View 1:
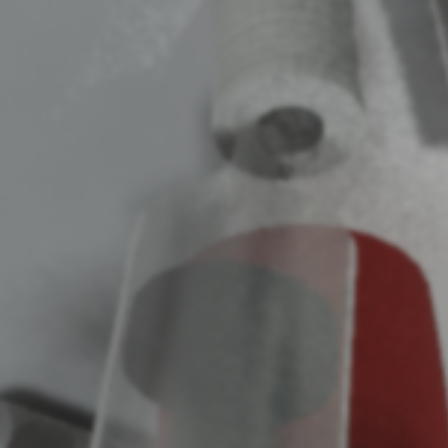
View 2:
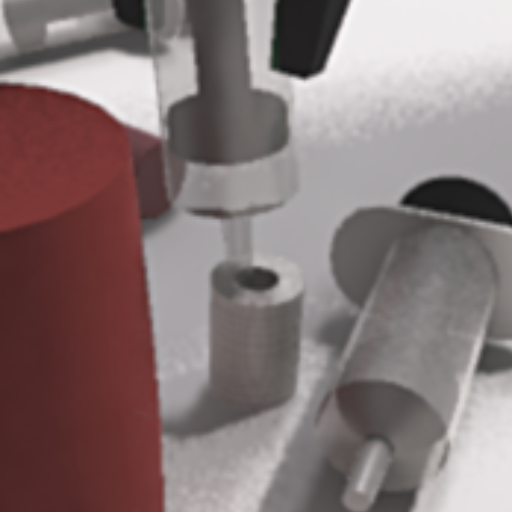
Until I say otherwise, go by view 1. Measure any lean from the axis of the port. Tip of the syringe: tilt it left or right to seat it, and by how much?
Left by 6.9°
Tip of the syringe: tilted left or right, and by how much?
Right by 6.9°
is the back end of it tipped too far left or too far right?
left
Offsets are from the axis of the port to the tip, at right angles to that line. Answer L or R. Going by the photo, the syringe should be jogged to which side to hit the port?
R
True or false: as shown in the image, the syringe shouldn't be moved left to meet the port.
True
